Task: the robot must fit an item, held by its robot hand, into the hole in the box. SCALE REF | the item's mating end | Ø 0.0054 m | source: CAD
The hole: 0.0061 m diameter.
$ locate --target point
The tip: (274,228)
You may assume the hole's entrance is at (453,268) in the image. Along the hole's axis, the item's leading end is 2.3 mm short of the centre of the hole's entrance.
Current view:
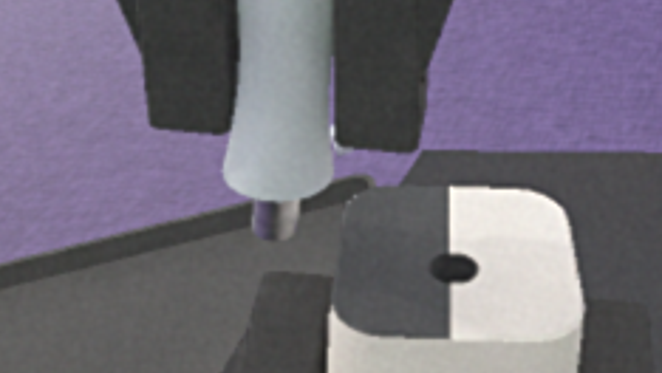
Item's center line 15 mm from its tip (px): (282,117)
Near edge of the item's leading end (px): (272,241)
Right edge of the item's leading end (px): (297,229)
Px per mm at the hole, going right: 8.3
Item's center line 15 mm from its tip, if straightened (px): (277,117)
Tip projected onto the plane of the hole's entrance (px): (274,244)

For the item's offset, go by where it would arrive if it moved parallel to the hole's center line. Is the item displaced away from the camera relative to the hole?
Yes

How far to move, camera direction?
4.1 mm toward the camera.

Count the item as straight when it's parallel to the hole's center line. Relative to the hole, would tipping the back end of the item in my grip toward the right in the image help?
No

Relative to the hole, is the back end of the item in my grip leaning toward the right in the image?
Yes

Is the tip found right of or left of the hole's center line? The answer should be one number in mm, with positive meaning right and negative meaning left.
-21.6

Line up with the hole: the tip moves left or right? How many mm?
21.6 mm right
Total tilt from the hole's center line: 2°
